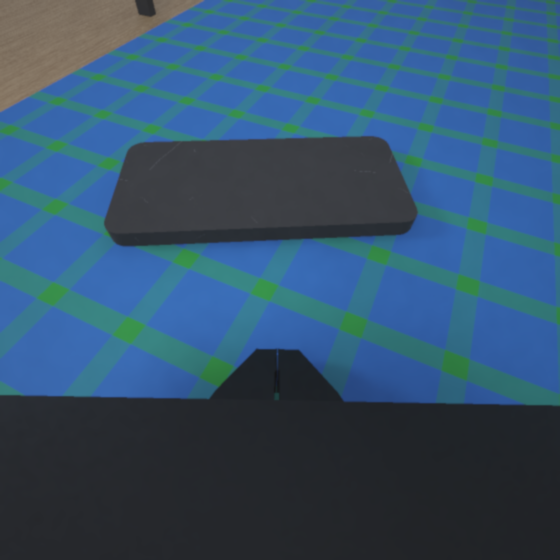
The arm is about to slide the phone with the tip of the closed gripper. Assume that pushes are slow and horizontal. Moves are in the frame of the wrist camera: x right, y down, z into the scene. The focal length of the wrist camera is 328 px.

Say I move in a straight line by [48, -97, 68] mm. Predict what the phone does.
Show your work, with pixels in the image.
The push goes from [277, 358] to [360, 164].
In the image, it goes mostly up.
The center of mass is at [262, 184].
The push's line passes right of the center of mass.
Pushing up, right of the center of mass, turns it counterclockwise.
Answer: It slides, and turns counterclockwise by about 30° (seen from above).

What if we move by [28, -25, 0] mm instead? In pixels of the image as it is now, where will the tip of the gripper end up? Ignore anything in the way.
[351, 293]

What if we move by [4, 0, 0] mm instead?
[288, 358]
